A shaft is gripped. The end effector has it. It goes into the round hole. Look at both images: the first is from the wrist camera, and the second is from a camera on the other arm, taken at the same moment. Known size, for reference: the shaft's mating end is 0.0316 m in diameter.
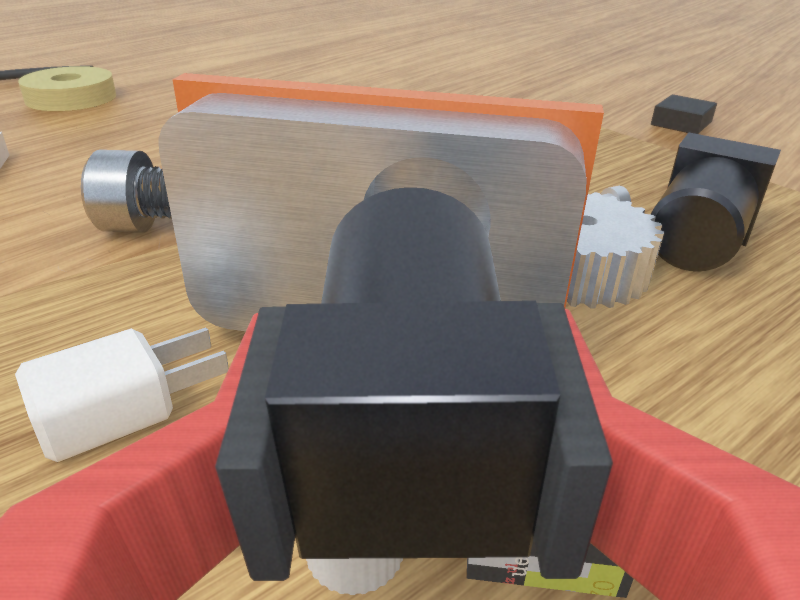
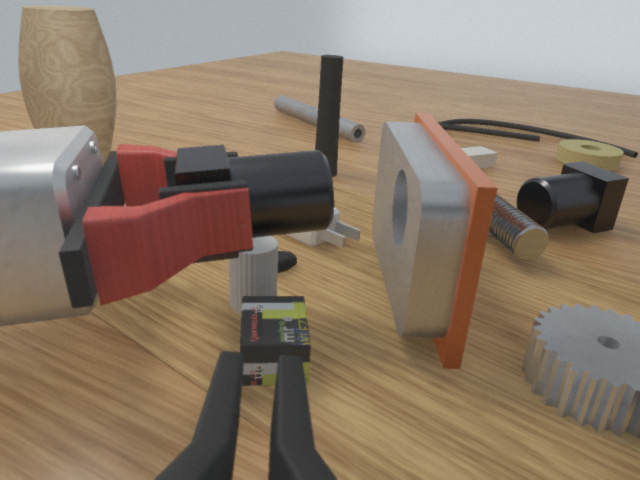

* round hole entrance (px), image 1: [425, 219]
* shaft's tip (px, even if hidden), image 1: [410, 253]
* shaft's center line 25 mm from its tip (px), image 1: [411, 336]
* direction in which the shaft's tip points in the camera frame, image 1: [0.00, -0.62, 0.79]
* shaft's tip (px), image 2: [326, 189]
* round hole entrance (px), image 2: [399, 208]
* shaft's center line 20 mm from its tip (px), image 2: [275, 194]
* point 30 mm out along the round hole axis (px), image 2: [325, 205]
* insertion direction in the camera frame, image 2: [1.00, 0.04, 0.05]
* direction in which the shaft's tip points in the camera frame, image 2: [0.98, -0.11, 0.18]
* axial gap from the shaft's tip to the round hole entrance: 30 mm
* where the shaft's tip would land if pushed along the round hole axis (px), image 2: [402, 192]
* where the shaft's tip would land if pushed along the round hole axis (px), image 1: [433, 192]
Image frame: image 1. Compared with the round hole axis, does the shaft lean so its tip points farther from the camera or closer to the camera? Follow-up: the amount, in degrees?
1° closer
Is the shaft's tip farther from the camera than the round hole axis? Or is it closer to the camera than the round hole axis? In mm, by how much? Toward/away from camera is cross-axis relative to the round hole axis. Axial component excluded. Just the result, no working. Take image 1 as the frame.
8 mm closer
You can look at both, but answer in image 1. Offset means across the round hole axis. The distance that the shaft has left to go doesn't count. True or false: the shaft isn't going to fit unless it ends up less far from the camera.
False
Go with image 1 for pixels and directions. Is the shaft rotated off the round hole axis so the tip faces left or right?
left
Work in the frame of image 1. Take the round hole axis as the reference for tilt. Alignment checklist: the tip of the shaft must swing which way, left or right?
right
